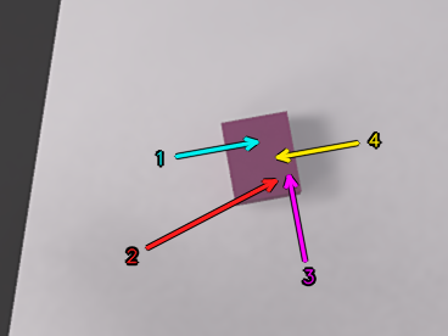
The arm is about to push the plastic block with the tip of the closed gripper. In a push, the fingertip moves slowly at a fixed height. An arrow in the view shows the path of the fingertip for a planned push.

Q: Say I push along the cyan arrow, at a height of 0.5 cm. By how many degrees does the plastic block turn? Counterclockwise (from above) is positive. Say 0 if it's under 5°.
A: -24
